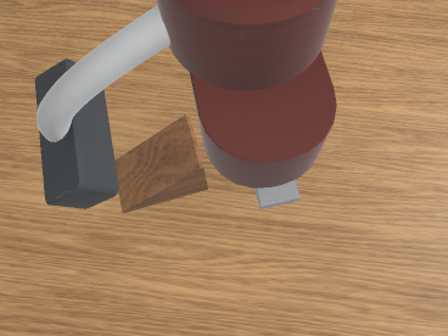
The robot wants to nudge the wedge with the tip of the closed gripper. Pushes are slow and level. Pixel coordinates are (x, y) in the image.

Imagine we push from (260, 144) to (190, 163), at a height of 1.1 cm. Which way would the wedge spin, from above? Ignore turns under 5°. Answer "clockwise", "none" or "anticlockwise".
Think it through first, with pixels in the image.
In the image, it goes mostly left.
The center of mass is at (169, 165).
The push's line passes through the center of mass.
Pushing left, through the center of mass, slides it with almost no turn.
Answer: none
